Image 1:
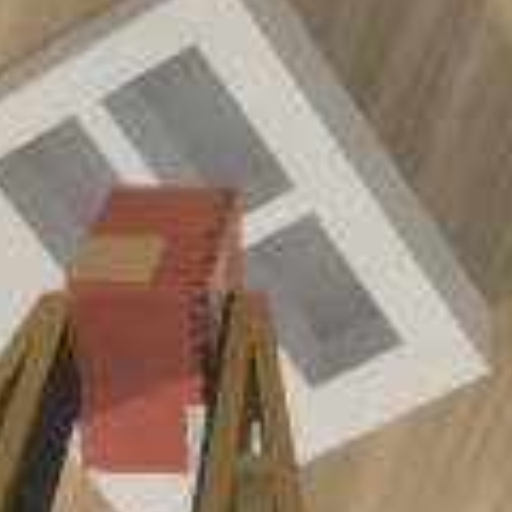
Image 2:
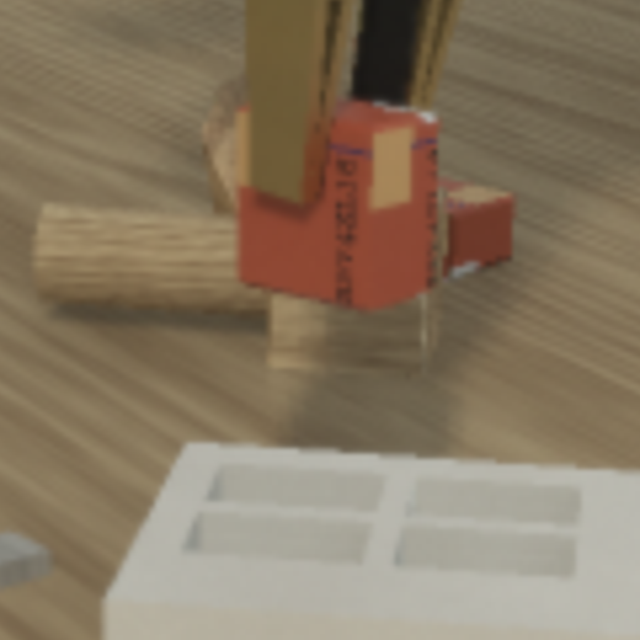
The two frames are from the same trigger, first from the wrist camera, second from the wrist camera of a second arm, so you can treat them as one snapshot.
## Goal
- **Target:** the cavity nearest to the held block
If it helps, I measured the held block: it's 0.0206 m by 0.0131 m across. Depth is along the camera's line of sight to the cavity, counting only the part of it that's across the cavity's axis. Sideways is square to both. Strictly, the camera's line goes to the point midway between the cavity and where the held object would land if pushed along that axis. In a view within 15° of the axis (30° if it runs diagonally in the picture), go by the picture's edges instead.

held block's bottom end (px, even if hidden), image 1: (182, 272)
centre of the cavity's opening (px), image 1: (198, 144)
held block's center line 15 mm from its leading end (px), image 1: (157, 342)
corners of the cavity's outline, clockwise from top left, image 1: (98, 99), (195, 42), (296, 188), (201, 239)
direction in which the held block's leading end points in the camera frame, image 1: [0.04, -0.42, 0.91]
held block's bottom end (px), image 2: (336, 291)
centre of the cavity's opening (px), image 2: (297, 487)
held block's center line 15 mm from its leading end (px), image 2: (337, 172)
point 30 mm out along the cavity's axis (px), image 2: (303, 259)
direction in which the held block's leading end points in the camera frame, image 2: [-0.04, 0.95, 0.31]
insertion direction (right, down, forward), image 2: [-0.06, 0.94, 0.34]
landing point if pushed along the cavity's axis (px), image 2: (330, 488)
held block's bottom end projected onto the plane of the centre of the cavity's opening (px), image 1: (219, 169)

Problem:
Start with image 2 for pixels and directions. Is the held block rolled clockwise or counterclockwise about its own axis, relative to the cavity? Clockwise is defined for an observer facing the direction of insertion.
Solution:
clockwise

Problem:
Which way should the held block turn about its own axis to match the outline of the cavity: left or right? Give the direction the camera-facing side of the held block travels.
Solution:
right

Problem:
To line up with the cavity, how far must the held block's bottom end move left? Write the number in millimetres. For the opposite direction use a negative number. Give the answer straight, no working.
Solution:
+4
